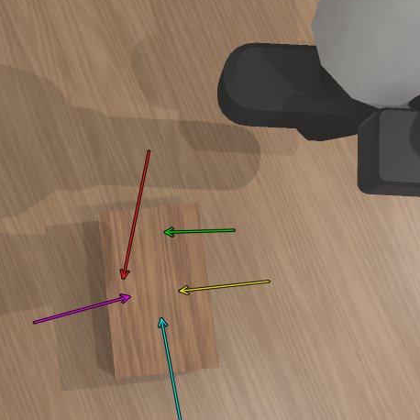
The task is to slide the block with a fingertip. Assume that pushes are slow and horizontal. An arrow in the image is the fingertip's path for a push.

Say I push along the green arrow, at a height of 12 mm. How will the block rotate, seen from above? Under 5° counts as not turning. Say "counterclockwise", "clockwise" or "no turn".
counterclockwise
